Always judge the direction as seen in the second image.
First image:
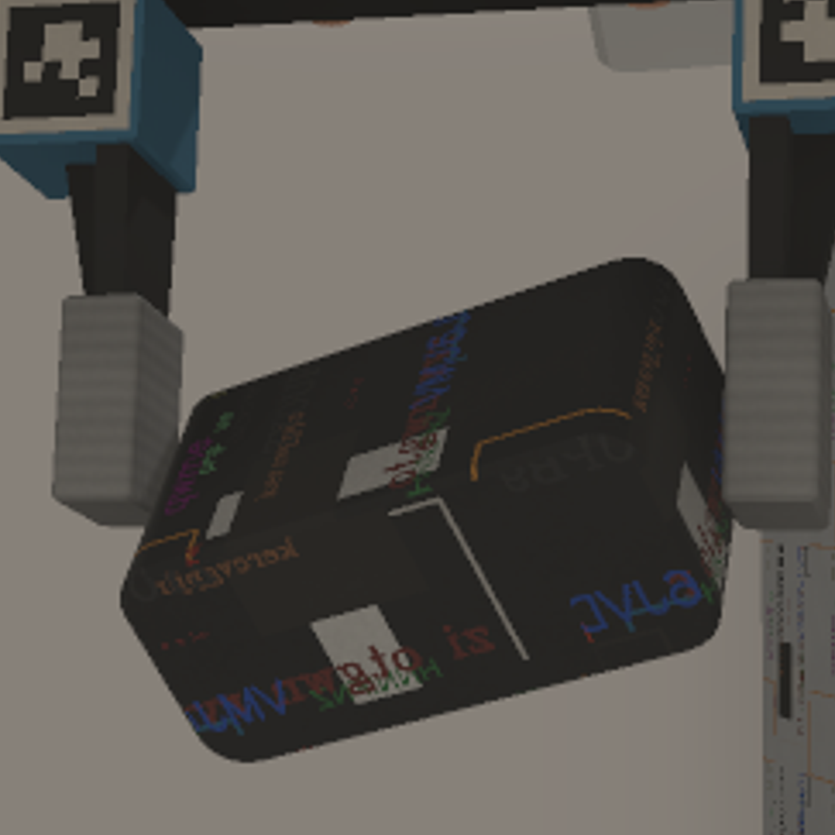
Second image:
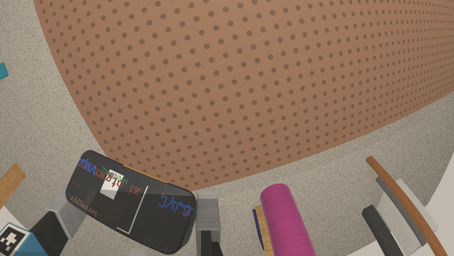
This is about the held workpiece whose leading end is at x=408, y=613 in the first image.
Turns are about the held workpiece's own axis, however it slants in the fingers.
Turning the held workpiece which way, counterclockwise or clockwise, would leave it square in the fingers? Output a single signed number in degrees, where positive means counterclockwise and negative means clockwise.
19

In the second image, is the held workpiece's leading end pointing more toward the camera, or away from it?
away

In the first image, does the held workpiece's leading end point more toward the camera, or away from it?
toward
